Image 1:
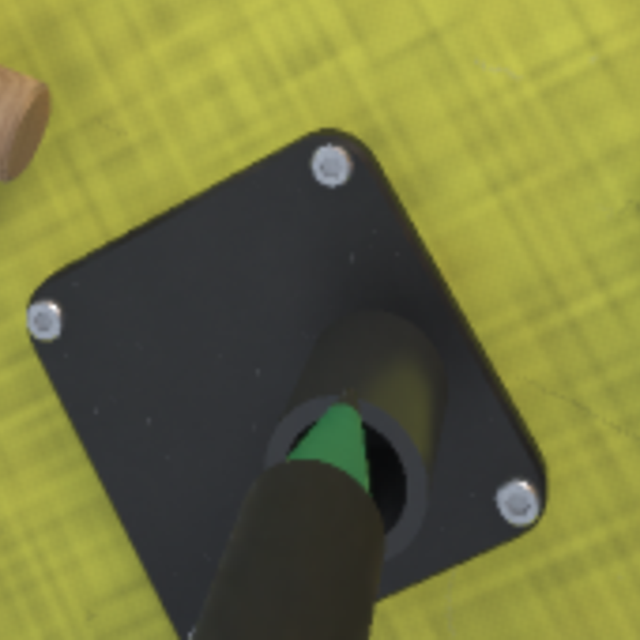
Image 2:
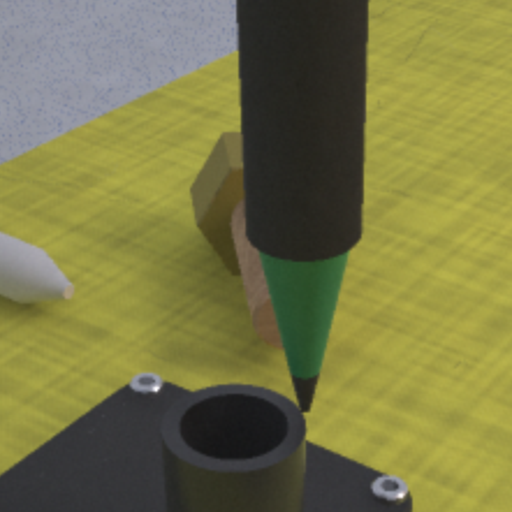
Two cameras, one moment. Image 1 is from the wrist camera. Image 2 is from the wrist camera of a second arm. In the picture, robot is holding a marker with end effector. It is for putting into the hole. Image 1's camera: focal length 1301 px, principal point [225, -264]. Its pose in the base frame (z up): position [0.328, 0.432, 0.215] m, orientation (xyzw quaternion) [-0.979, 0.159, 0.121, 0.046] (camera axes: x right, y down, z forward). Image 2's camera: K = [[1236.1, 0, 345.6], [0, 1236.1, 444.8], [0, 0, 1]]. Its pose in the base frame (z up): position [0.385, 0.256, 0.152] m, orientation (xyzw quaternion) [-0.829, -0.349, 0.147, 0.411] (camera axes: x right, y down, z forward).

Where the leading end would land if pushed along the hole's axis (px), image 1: [351, 392]
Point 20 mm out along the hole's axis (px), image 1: [317, 564]
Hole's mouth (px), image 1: [345, 480]
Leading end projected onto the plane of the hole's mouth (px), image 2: [305, 410]
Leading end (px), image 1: [351, 393]
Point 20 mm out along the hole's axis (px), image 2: [232, 314]
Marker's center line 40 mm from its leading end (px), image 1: [299, 577]
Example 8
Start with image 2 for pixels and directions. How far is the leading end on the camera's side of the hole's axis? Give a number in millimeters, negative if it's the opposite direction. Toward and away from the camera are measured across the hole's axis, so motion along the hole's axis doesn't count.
-4
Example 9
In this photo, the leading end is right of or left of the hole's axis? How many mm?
Right, 11 mm
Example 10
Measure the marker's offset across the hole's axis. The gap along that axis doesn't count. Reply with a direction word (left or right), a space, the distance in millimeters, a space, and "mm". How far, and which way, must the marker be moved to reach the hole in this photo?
left 11 mm
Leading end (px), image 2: [305, 409]
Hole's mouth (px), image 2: [234, 425]
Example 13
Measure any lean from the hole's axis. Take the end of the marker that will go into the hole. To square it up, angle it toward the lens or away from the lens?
Toward the lens
